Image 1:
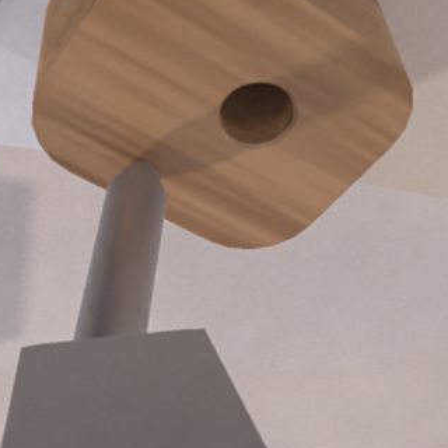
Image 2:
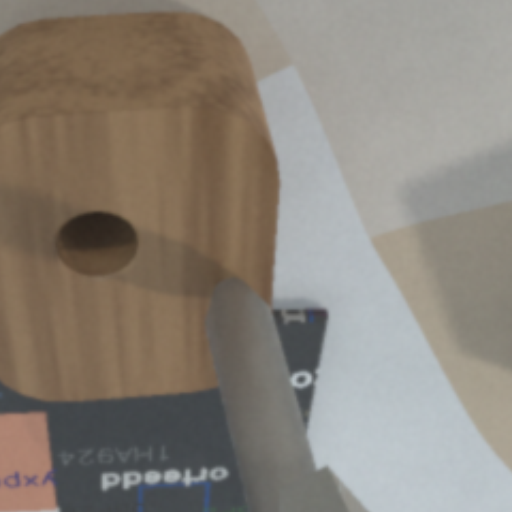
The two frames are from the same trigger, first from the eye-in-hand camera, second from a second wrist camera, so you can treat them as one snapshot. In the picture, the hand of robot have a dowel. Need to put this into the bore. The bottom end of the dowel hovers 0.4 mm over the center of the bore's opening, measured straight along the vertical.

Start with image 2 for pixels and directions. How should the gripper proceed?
Tilt the dowel's rear end 4° left and 6° closer to the camera, pivoting on its tip. Move the dowel 13 mm left and 8 mm closer to the camera. Then slide it straight in.
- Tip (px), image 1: [140, 173]
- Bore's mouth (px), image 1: [256, 116]
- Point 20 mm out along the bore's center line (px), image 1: [276, 233]
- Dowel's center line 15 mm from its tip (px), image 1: [124, 260]
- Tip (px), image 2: [230, 289]
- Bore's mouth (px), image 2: [97, 247]
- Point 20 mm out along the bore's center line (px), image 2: [101, 389]
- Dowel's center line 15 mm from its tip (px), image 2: [259, 399]
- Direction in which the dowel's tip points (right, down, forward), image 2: [-0.23, -0.79, 0.57]
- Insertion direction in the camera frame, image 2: [-0.17, -0.73, 0.66]
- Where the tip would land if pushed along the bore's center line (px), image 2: [230, 287]
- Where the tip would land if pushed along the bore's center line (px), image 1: [140, 171]
